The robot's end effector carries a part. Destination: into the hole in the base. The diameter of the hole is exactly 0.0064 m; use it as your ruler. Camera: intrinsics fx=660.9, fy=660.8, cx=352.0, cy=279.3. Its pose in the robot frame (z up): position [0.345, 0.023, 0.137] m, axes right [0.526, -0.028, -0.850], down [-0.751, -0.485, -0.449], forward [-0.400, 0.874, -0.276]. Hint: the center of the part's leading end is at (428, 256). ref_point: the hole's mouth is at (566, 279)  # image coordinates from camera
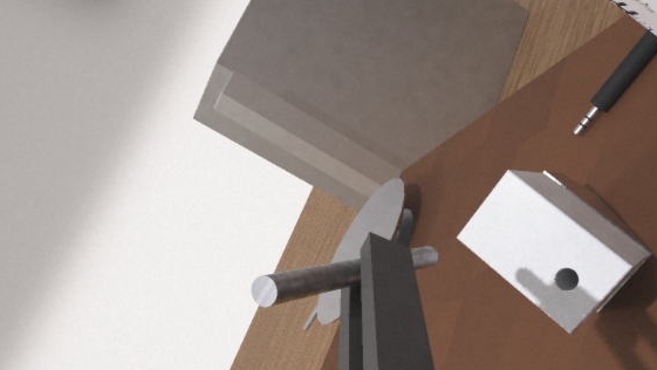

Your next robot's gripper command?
Move the part 17.0 mm down in the image and 18.3 mm closer to the camera. Then push it straight in.
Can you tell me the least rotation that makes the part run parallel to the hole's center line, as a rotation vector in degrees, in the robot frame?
[0, 0, 0]
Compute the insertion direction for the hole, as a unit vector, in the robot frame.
[0.00, 0.80, -0.60]
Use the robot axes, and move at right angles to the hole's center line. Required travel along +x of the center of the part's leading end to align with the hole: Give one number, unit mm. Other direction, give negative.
6.9
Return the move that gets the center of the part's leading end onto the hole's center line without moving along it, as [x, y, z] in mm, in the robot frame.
[6.9, -14.5, -19.1]
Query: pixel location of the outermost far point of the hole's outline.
(555, 282)
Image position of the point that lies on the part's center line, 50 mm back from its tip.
(314, 280)
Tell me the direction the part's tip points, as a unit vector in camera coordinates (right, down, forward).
[0.49, -0.11, 0.86]
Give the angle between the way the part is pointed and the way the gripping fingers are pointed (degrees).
34 degrees
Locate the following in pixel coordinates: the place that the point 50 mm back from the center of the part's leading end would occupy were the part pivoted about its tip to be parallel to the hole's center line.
(314, 281)
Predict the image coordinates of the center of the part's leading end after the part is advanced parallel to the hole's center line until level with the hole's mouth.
(486, 244)
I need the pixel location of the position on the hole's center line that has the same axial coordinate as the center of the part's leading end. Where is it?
(525, 302)
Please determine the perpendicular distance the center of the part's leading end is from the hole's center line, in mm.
25.0 mm
